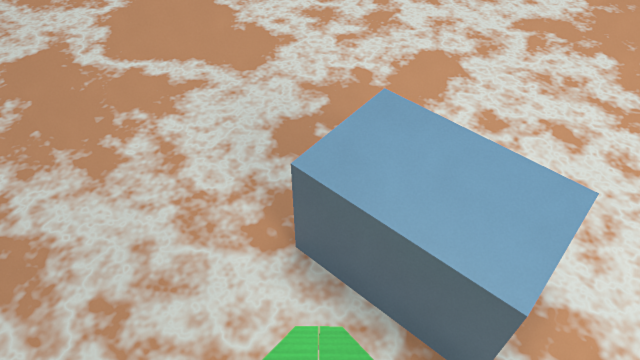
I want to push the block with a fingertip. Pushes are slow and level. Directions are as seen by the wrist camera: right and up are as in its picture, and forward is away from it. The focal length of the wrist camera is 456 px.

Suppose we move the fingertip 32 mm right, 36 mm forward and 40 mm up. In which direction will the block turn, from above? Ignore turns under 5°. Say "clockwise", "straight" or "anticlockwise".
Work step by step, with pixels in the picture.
The push goes from (318, 356) to (416, 189).
In the picture, it goes mostly up.
The center of mass is at (426, 223). Projected to the push's height, it's at (435, 196).
The push's line passes left of the center of mass.
Pushing up, left of the center of mass, turns it clockwise.
Answer: clockwise

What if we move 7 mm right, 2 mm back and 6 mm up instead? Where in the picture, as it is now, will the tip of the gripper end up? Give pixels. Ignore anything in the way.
(346, 335)

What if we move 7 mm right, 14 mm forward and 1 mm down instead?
(342, 339)
